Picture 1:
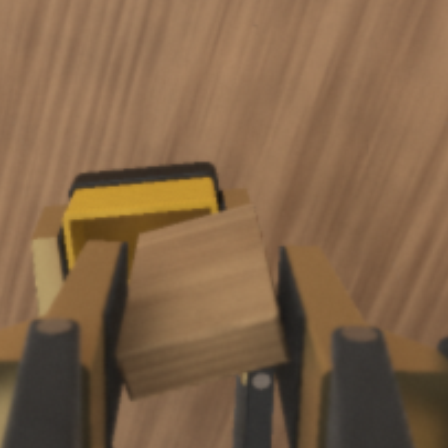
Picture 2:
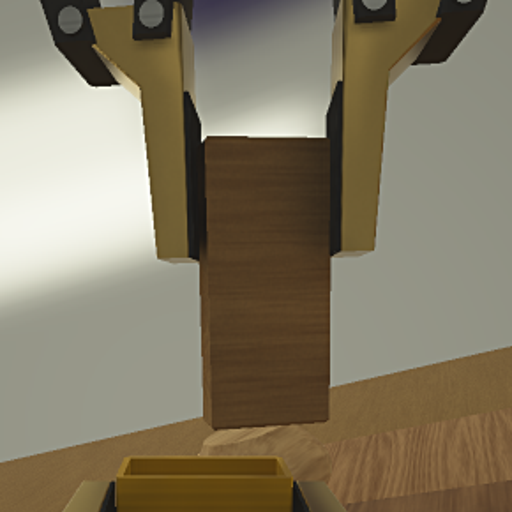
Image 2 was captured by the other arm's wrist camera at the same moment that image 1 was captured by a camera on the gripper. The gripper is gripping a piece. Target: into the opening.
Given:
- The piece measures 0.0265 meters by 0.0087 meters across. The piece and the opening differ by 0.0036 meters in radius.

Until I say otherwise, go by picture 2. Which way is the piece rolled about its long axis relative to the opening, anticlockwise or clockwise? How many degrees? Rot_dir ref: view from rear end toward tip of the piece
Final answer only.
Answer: Anticlockwise, 11 deg
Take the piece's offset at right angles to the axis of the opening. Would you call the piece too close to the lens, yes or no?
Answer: No
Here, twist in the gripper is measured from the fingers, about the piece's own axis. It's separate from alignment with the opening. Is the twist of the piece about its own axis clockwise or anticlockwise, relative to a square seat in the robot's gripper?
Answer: Anticlockwise
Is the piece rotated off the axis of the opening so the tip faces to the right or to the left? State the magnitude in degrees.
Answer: Right, 2 deg
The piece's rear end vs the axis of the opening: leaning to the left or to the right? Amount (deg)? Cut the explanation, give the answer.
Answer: Left, 2 deg
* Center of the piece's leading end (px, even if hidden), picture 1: [201, 235]
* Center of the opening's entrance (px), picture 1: [143, 245]
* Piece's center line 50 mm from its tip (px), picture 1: [202, 333]
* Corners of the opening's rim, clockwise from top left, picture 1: [68, 220], [211, 207], [216, 271], [77, 283]
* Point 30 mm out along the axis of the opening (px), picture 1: [138, 294]
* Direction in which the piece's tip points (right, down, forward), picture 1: [0.03, -0.27, 0.96]
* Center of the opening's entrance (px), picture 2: [203, 466]
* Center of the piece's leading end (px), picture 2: [265, 423]
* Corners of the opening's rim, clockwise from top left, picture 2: [130, 458], [276, 458], [285, 475], [122, 475]
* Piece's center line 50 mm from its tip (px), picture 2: [263, 187]
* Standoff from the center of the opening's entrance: 9 mm
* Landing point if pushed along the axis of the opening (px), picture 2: [264, 461]
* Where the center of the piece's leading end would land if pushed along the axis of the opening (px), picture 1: [199, 223]
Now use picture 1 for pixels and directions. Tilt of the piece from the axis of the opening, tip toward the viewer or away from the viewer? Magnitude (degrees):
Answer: Toward, 1 deg
